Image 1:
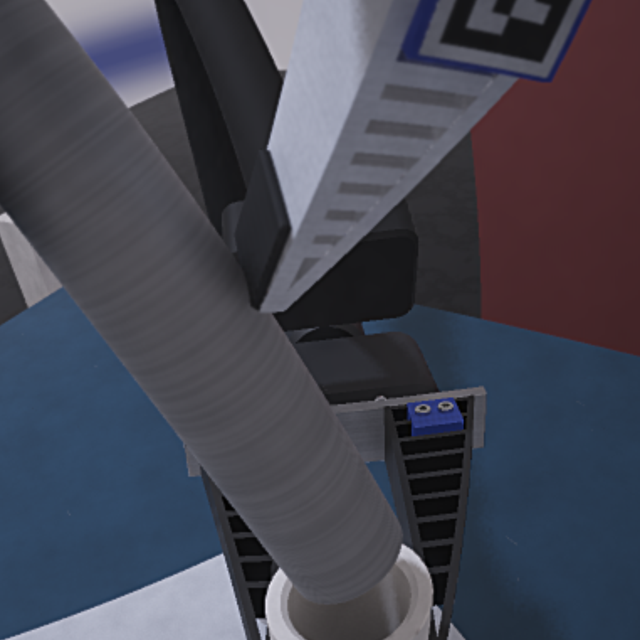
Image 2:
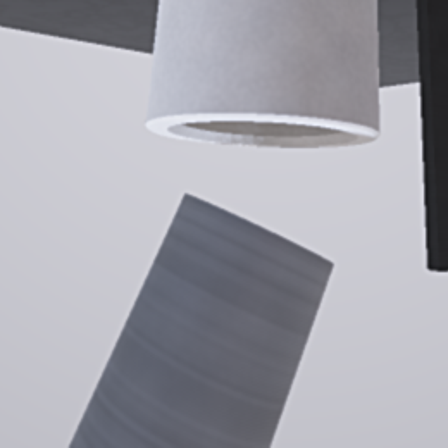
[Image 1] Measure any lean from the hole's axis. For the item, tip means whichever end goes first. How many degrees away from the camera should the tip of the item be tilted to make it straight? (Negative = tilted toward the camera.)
2°

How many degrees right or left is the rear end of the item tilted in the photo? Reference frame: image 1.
21° left.

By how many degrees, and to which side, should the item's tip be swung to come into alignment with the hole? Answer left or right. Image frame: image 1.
21 degrees, left

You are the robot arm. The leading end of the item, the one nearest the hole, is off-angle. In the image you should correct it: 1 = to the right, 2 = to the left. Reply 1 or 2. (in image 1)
2
